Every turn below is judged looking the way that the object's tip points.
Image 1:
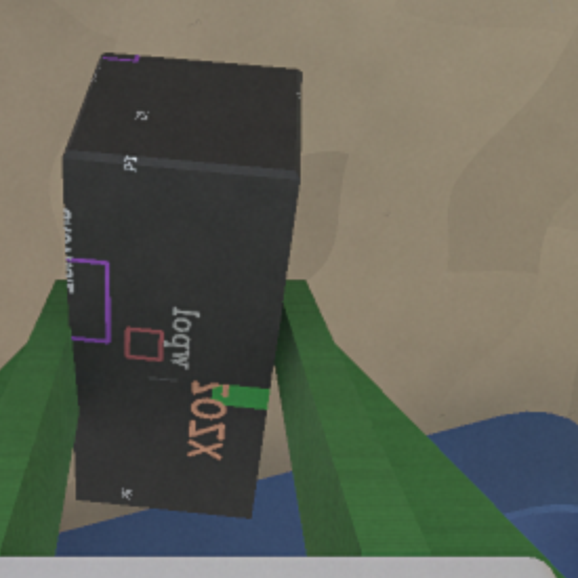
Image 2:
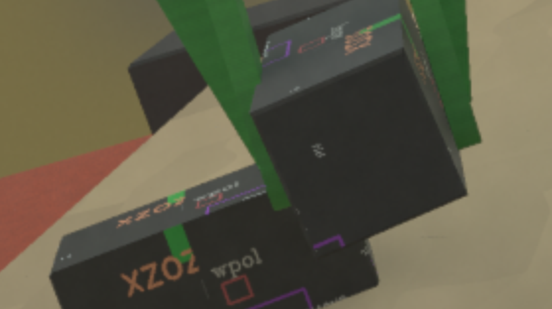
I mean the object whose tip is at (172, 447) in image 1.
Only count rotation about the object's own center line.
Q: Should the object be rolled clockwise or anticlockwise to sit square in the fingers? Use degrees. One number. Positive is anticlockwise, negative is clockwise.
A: 6
